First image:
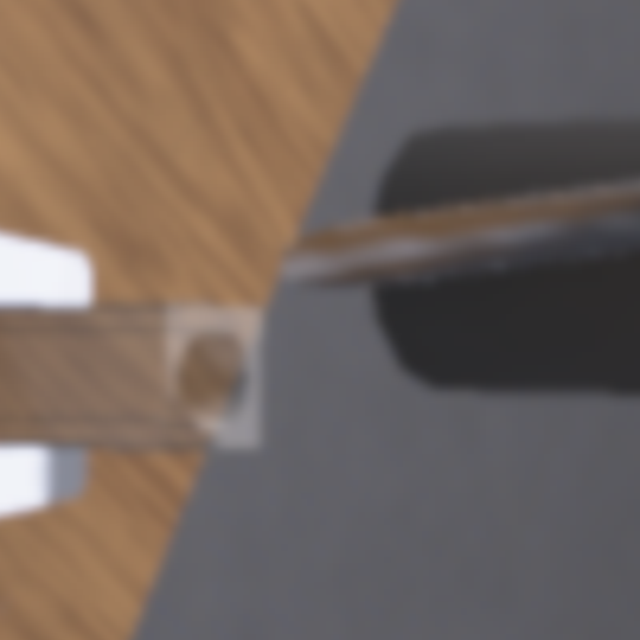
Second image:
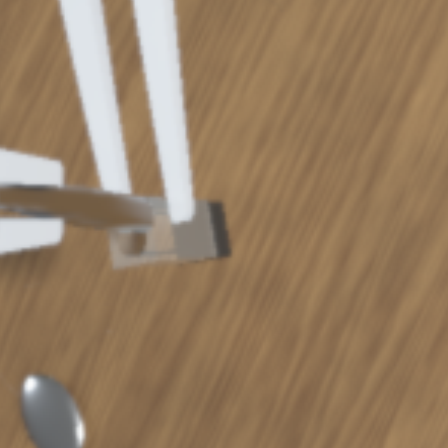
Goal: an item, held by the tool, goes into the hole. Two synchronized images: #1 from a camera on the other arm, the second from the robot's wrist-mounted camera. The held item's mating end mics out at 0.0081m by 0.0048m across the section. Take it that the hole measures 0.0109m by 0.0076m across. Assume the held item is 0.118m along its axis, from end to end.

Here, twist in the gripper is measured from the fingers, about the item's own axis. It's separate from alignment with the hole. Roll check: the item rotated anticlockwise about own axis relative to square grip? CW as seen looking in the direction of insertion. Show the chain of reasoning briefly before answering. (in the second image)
Across its leading end, its midline runs from (144, 204) to (149, 225)
Square in the fingers, that would run from (147, 204) to (146, 226)
So it's rolled about 15° anticlockwise
Answer: yes
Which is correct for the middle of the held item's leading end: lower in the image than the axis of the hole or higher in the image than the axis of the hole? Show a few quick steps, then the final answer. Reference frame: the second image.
Leading end at (147, 215), hole at (130, 233)
Gap along the axis ≈ 8.8 mm
Pushed straight in, it lands at (163, 215)
Its miss has a component of 17.6 px toward the top of the picture
Scale that way ≈ 4.36 px/mm
Offset = 17.6 / 4.36 = 4.0 mm
Answer: higher
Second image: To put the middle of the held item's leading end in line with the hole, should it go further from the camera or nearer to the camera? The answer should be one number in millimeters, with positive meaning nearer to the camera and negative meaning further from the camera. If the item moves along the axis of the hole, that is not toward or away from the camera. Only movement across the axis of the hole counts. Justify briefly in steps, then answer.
The second image: leading end at (147, 215), hole at (130, 233)
The first image: leading end at (297, 263), hole at (214, 377)
Let g be the gap along the axis, d the offset away from the second image's camera, and s the offset downward in the second image
s ≈ -4.0 mm
In the second image it looks -3.7 mm out along the axis: 0.44 g + 0.9 d + 0.02 s = -3.7
In the first image it looks 6.3 mm out along the axis: 0.86 g - 0.1 d + 0.5 s = 6.3
Solving: g = 8.7 mm, d = -8.3 mm
Answer: -8.3
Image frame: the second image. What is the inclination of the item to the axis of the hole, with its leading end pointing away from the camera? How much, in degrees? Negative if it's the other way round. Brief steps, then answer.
If it were straight, the item would be seen about 25° from end-on
It's seen about 19° from end-on
Its tail end leans 25 - 19 = 6° nearer to the camera, so its leading end points further from the camera
Answer: 6
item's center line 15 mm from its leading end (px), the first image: (469, 239)
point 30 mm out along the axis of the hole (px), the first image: (557, 382)
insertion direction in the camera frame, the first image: [-0.94, -0.02, 0.35]
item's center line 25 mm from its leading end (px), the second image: (106, 210)
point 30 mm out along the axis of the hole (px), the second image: (66, 233)
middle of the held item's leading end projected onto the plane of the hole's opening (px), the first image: (201, 264)
